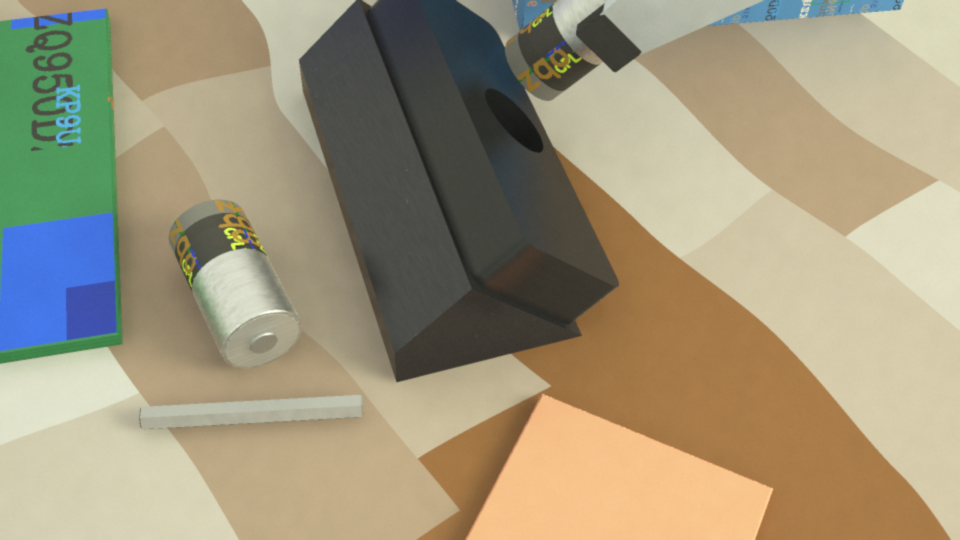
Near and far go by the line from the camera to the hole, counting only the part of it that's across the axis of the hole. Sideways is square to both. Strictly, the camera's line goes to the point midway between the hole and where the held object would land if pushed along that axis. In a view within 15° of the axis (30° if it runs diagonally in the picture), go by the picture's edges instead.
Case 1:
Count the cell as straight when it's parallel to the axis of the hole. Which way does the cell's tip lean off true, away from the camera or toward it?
Away
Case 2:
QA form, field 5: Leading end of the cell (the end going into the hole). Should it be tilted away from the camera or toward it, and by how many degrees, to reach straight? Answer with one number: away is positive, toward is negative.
-11°
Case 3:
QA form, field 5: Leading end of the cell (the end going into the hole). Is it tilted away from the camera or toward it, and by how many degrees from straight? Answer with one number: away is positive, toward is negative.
11°
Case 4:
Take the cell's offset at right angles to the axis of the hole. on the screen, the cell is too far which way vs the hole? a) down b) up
b
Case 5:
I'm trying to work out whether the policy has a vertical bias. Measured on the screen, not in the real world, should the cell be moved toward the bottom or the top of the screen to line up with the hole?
Bottom
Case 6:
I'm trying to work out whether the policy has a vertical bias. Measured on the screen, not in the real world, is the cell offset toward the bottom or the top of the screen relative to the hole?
Top
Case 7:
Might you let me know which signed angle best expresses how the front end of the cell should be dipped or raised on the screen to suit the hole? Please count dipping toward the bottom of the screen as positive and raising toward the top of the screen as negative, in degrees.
+4°
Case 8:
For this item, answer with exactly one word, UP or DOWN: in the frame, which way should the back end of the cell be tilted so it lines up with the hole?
UP
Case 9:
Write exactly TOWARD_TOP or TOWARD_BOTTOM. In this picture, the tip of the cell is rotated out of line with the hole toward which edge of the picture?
TOWARD_TOP
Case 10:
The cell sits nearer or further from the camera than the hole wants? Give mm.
Further, 26.2 mm.
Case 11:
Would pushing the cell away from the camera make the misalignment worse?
Yes
